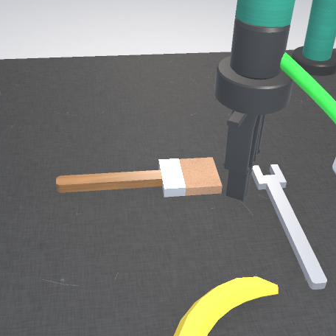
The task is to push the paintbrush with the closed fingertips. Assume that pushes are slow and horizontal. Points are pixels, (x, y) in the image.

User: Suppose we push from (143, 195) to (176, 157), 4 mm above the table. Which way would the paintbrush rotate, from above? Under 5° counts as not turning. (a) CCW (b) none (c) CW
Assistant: c
